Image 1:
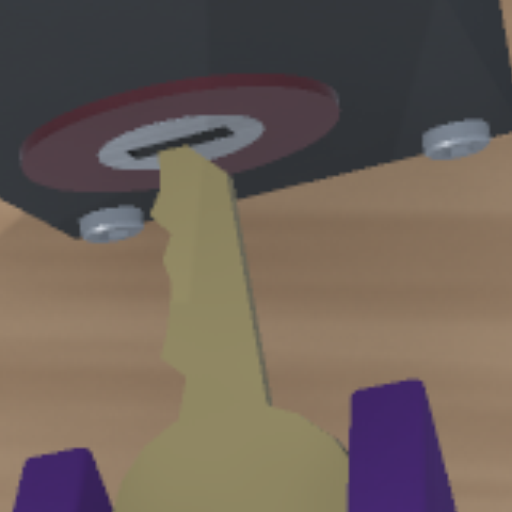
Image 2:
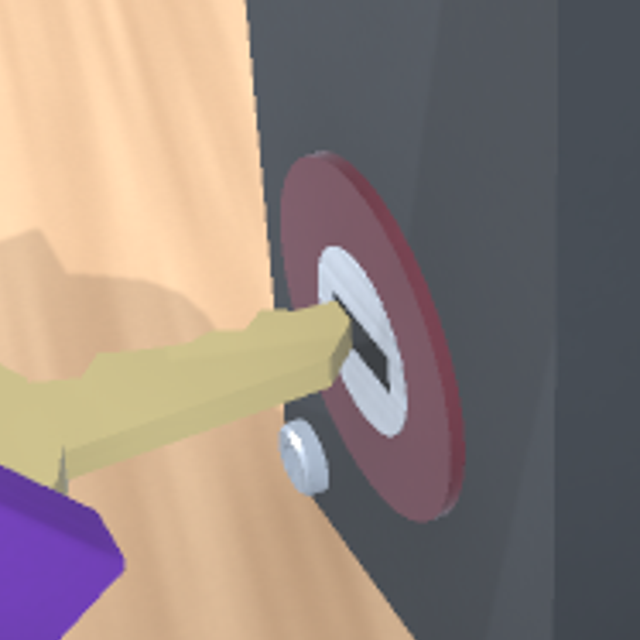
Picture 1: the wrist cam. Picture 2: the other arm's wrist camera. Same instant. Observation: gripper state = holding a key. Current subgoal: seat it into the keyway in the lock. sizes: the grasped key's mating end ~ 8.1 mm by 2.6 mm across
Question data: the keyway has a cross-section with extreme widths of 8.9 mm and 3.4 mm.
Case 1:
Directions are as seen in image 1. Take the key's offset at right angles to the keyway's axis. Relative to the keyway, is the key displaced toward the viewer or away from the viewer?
Toward the viewer
